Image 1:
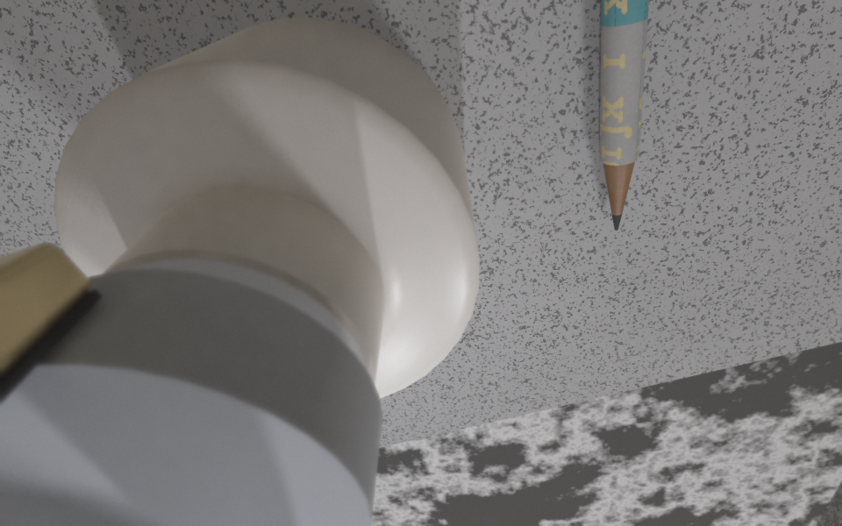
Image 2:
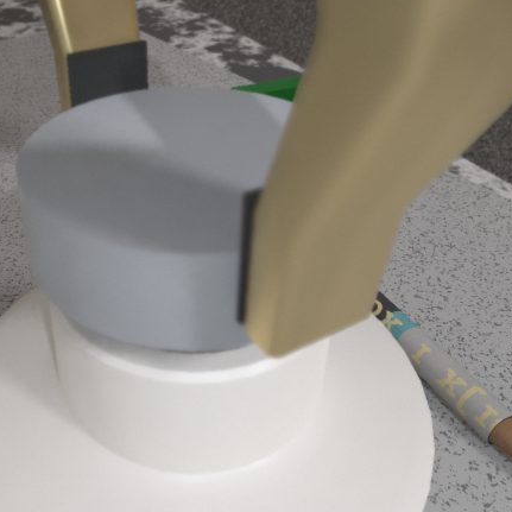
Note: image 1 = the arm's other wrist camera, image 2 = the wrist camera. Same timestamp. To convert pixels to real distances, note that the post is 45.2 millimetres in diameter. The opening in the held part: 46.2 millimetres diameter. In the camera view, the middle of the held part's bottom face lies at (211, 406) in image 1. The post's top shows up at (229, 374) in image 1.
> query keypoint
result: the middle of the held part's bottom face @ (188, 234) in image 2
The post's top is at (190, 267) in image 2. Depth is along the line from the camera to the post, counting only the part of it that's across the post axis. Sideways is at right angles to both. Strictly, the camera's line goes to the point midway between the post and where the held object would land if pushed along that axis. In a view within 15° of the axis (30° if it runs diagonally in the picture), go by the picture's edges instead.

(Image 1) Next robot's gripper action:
It's lined up and straight, so guide it straight on.
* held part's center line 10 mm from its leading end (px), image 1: (180, 472)
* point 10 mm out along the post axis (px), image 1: (202, 430)
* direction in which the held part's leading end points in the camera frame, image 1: [0.03, -0.58, 0.82]
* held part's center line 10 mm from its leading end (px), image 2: (189, 178)
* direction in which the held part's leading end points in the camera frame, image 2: [0.02, 0.88, 0.48]
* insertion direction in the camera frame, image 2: [0.02, 0.88, 0.48]
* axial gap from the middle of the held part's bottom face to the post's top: 6.3 mm
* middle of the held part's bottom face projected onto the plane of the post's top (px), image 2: (188, 266)
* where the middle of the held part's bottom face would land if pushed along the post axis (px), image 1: (227, 373)
